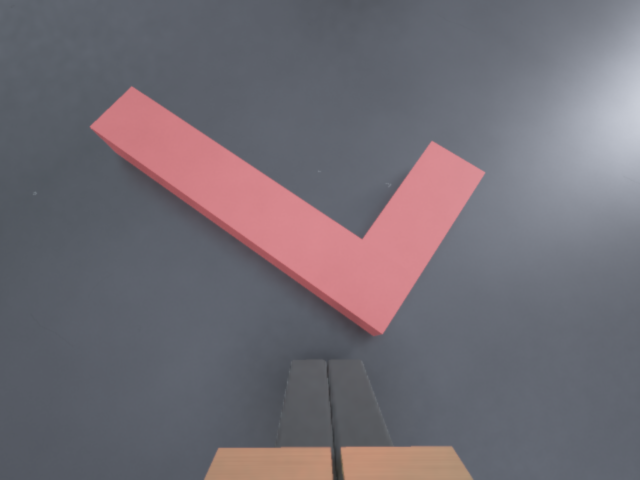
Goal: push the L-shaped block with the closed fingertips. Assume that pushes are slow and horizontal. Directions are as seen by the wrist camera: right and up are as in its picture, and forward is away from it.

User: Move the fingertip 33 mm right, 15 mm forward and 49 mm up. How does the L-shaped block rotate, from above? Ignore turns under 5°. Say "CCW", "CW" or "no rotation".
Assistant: CCW

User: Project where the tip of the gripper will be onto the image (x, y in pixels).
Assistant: (404, 241)

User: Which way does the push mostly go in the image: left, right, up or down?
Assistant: up

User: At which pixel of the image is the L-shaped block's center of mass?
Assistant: (294, 209)

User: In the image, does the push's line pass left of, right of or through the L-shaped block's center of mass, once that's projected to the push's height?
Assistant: Right of it

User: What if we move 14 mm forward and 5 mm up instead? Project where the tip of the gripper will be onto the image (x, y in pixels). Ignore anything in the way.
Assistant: (326, 346)

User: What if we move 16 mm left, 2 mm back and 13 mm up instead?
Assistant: (284, 340)

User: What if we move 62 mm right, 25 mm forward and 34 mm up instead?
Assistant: (463, 274)
